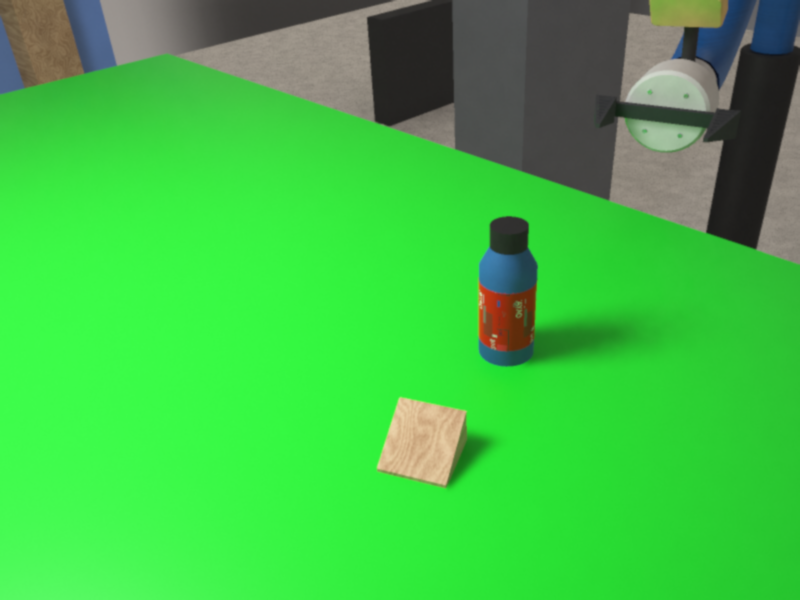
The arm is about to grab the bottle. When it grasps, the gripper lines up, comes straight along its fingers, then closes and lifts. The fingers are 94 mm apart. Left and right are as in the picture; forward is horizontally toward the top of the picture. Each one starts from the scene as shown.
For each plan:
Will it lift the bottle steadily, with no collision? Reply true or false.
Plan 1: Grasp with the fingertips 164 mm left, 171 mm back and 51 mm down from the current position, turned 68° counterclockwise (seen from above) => false
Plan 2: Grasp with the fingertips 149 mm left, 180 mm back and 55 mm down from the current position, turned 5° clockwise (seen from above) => true
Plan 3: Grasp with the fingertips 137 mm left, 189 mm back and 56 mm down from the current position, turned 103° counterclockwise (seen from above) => true
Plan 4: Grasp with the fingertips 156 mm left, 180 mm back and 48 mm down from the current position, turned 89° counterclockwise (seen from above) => true
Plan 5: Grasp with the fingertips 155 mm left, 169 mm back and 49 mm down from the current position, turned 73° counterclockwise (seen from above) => false
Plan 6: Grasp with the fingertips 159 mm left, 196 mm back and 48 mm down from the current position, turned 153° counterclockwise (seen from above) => false
